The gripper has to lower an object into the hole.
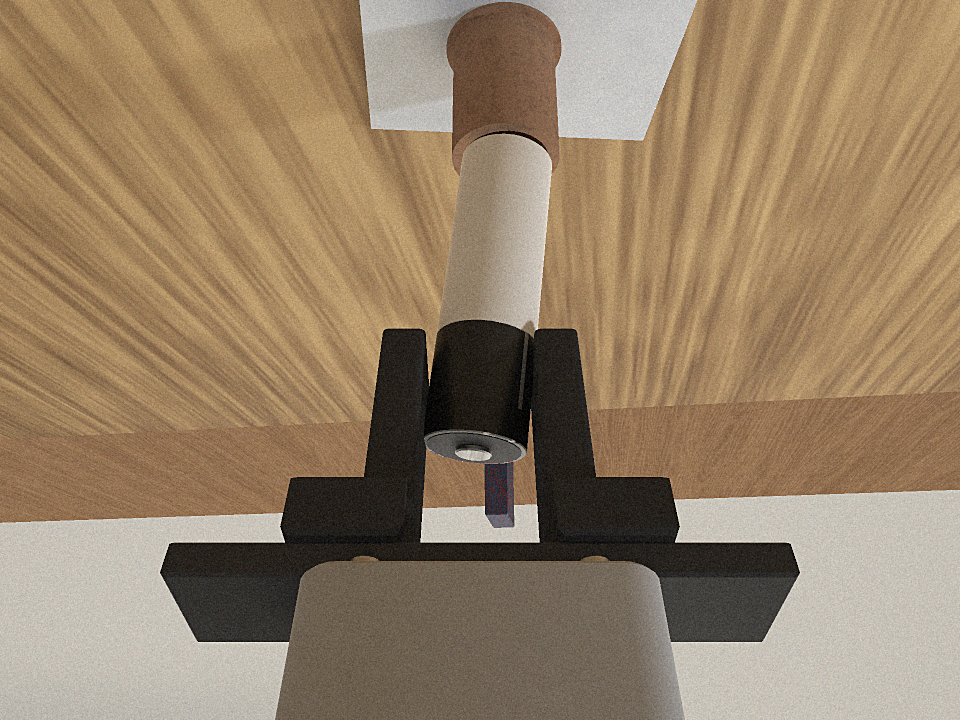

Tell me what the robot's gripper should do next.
Swing the object's rear end 6 degrees right, pivoting on its tip. Shift the object 13 mm to the far side. Then push it straight in.
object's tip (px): (507, 162)
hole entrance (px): (505, 159)
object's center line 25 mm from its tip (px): (496, 254)
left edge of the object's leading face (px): (462, 159)
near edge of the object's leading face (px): (506, 132)
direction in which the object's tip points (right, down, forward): [0.11, -0.91, 0.40]

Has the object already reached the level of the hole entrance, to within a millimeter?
no
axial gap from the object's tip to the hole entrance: 11 mm
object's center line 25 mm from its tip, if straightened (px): (508, 254)
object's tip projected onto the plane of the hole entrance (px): (506, 124)
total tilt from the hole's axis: 6 degrees
